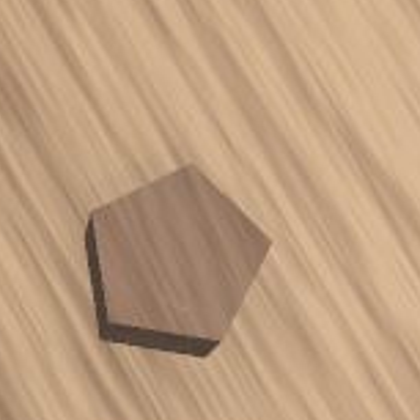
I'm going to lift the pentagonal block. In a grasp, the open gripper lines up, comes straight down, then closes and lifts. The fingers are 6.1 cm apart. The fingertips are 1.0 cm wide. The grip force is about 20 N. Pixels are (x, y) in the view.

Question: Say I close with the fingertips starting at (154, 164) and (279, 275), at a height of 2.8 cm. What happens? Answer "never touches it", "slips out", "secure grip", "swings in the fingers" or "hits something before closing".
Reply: secure grip
